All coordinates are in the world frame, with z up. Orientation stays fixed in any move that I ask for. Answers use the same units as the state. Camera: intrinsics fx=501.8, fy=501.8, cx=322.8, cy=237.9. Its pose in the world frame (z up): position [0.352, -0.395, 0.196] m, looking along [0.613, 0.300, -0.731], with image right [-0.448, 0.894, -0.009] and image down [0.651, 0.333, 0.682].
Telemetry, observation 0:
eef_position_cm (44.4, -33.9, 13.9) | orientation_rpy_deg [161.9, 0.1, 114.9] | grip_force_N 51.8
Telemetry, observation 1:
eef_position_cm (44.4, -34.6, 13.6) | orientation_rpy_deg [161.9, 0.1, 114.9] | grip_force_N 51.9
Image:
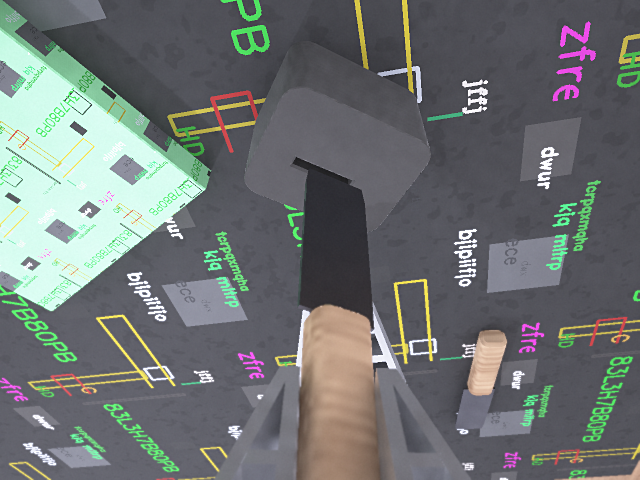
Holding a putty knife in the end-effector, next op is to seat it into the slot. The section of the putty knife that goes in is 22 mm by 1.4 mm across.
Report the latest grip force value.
51.9 N
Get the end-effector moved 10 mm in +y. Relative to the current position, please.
(0.0, 1.0, 0.0)
